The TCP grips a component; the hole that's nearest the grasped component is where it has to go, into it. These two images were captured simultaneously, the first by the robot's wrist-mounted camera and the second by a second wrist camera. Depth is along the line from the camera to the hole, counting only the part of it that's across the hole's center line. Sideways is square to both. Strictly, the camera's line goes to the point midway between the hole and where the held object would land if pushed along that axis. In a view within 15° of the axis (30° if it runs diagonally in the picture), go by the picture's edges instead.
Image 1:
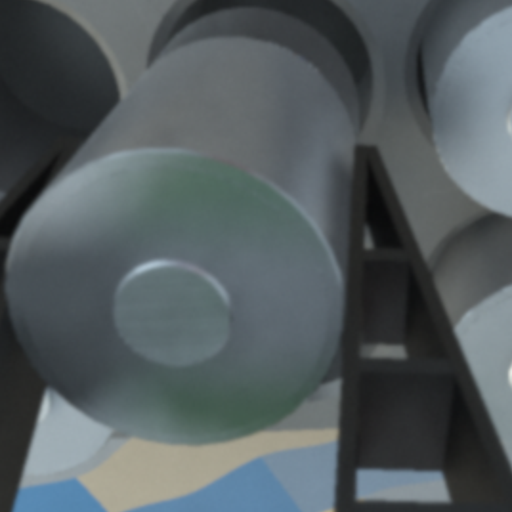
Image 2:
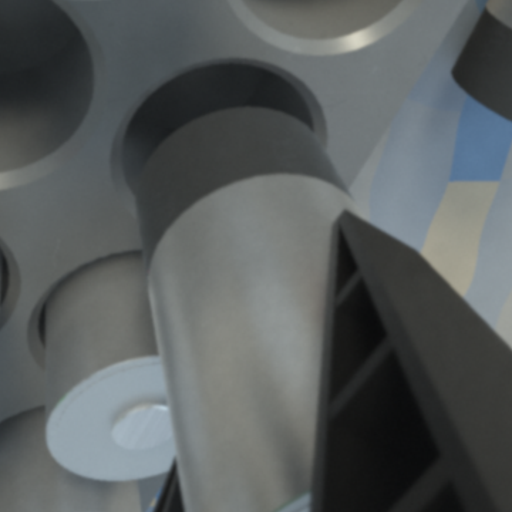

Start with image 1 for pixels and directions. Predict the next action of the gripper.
It's lined up and straight, so guide it straight in.
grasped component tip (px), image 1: (253, 112)
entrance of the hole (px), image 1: (265, 87)
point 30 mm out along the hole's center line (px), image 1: (240, 150)
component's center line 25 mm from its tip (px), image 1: (229, 172)
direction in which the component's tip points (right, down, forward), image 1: [0.02, -0.40, 0.92]
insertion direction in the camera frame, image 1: [0.02, -0.40, 0.92]
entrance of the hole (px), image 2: (223, 156)
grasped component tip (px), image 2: (235, 190)
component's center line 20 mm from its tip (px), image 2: (265, 273)
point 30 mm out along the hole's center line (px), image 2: (264, 270)
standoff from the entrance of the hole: 12 mm
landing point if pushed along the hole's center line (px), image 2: (221, 152)
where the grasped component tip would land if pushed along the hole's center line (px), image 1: (262, 91)
